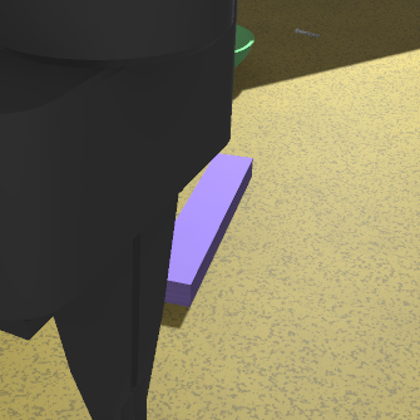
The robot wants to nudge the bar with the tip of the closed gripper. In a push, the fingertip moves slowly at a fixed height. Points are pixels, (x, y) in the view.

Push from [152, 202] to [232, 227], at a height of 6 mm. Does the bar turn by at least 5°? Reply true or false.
true
